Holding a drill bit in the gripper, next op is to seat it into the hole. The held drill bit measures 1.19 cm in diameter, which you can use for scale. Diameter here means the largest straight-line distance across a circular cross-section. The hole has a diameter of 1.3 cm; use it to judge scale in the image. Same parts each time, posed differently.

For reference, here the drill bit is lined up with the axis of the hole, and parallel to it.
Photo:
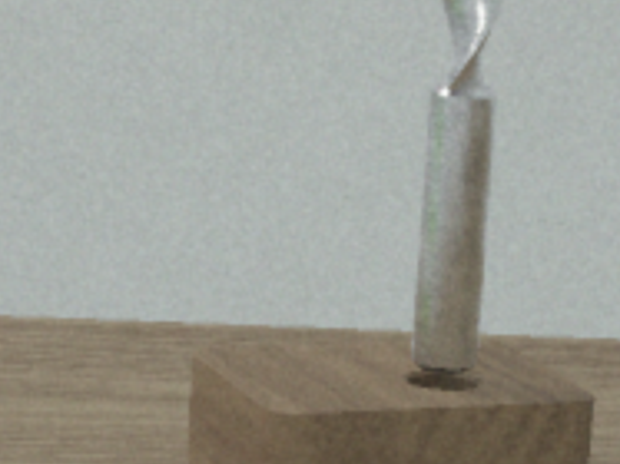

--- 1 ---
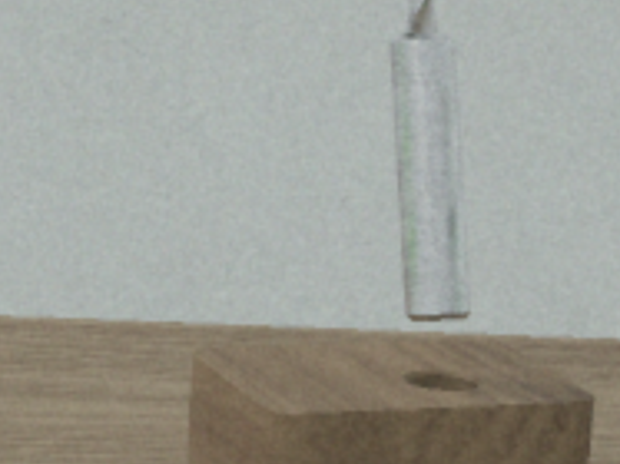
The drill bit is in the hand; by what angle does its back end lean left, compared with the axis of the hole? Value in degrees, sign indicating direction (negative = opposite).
8
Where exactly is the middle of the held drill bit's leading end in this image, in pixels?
(438, 320)
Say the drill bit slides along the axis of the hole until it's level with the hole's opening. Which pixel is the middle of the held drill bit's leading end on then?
(434, 378)
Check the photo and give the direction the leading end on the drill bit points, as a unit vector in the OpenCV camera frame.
[0.06, 1.00, 0.04]

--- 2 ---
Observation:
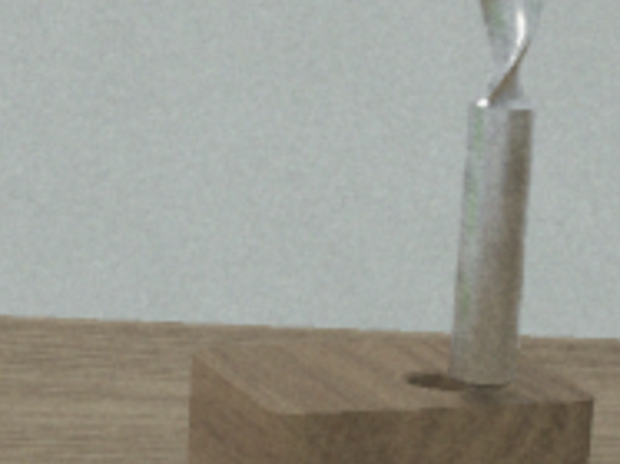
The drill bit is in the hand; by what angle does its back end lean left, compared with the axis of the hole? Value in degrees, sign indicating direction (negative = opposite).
0
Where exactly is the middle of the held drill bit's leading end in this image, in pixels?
(481, 382)
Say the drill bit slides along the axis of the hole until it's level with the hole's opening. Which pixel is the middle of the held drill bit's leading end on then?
(480, 396)
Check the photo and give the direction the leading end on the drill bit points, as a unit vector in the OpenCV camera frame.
[-0.09, 0.96, 0.25]

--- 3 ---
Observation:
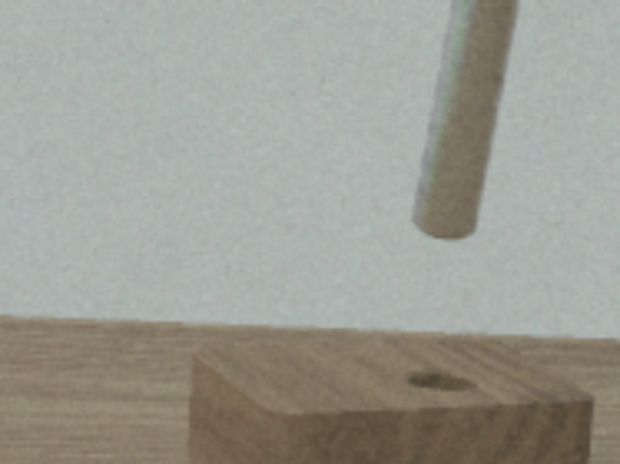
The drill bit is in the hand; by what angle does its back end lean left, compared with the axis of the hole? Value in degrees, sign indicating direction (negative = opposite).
-6
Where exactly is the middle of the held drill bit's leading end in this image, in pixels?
(442, 228)
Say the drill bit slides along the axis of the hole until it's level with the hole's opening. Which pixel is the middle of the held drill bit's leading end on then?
(431, 377)
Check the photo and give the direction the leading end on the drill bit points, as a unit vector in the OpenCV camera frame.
[-0.20, 0.87, 0.44]

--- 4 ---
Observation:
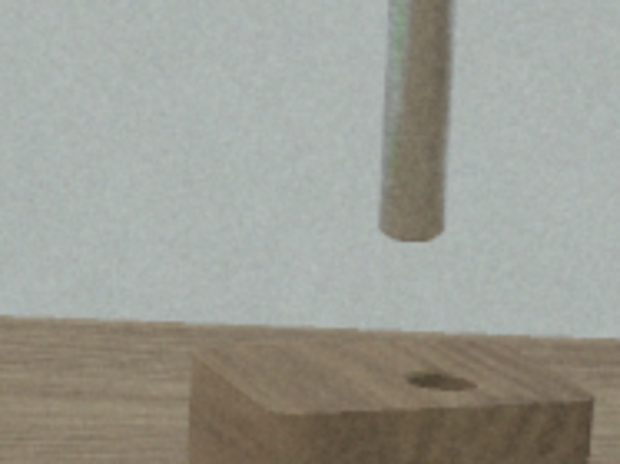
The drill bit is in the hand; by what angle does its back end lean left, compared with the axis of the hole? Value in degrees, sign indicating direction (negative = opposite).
1
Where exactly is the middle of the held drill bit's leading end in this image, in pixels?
(411, 233)
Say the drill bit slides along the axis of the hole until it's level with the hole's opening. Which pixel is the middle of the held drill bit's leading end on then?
(400, 383)
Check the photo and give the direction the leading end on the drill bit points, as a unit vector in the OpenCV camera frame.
[-0.07, 0.92, 0.39]

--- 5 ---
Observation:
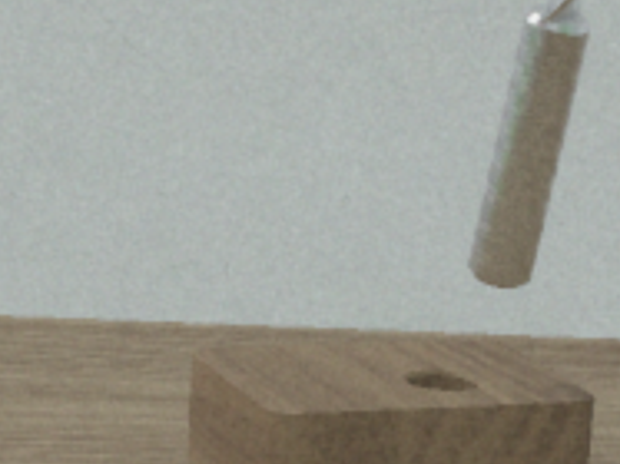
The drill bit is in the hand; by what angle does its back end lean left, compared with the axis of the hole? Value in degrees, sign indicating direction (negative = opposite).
-8
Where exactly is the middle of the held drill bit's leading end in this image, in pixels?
(497, 276)
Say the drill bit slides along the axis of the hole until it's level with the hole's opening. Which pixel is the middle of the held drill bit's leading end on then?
(489, 376)
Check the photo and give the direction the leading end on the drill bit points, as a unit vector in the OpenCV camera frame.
[-0.22, 0.87, 0.44]

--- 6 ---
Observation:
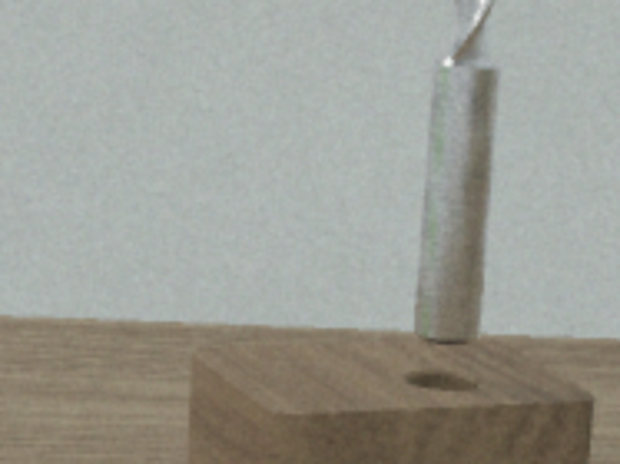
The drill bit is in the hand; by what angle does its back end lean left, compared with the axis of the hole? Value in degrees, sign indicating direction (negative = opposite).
0
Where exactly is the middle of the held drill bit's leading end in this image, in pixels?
(446, 338)
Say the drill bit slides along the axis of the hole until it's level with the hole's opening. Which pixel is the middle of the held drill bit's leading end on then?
(442, 380)
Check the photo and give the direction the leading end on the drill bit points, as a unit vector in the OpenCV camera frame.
[-0.09, 0.97, 0.24]

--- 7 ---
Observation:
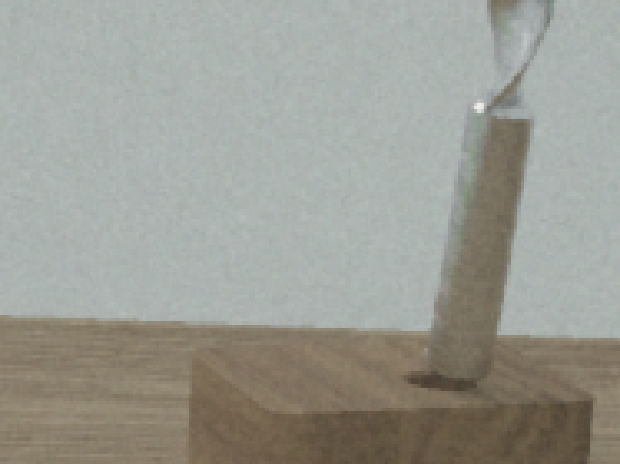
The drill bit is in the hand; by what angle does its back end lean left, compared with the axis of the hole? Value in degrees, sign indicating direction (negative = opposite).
-5
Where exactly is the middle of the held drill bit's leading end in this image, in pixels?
(456, 372)
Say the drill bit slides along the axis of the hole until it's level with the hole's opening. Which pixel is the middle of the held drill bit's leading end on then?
(455, 386)
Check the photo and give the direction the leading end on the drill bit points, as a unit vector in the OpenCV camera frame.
[-0.17, 0.91, 0.37]
